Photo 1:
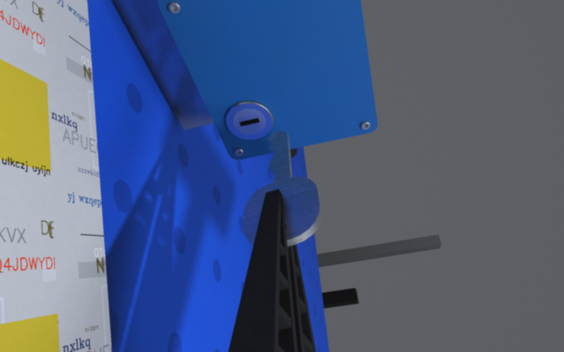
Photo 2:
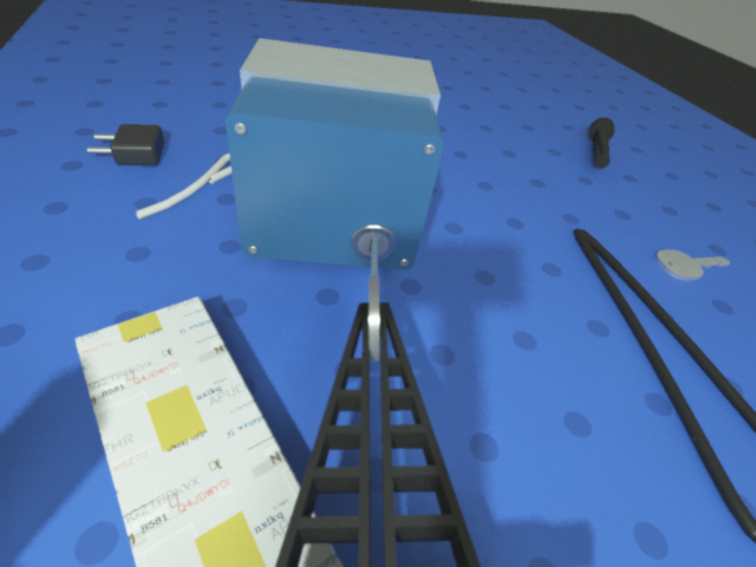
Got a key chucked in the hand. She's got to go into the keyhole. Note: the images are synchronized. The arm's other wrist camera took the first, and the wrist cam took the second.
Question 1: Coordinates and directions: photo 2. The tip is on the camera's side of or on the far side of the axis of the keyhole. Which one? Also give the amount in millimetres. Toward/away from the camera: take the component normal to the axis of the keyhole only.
13.5 mm to the camera's side
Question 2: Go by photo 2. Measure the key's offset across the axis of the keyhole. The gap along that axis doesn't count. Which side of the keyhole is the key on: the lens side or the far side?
the lens side
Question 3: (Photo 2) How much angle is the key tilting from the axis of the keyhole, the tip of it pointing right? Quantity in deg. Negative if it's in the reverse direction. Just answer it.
1
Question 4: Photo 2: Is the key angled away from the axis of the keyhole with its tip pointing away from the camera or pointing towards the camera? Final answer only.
away
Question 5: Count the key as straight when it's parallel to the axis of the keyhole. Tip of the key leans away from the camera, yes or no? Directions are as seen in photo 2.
Yes
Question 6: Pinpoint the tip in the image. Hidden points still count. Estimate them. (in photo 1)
(278, 133)
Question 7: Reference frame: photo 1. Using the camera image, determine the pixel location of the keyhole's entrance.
(249, 122)
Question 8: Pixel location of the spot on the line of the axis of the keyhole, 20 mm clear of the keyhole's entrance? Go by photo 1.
(247, 152)
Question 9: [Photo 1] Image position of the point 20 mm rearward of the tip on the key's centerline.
(279, 165)
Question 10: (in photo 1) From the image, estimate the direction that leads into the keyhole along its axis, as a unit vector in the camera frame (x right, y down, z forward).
[-0.01, -0.71, 0.71]
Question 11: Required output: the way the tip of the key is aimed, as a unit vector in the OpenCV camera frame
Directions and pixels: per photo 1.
[-0.03, -0.69, 0.72]
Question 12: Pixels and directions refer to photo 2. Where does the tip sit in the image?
(374, 240)
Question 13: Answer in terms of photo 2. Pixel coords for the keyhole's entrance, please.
(373, 244)
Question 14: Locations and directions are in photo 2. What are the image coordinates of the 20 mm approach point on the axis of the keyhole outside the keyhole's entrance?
(373, 274)
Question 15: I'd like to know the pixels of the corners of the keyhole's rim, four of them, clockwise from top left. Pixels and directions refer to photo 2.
(371, 236), (377, 237), (374, 252), (369, 251)
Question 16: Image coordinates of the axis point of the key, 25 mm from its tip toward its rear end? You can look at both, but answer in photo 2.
(374, 280)
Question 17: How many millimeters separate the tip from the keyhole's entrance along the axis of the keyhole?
13.4 mm
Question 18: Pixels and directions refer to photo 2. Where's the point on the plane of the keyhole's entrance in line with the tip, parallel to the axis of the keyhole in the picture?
(374, 221)
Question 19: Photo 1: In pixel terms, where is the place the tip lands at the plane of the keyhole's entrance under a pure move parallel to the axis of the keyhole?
(278, 113)
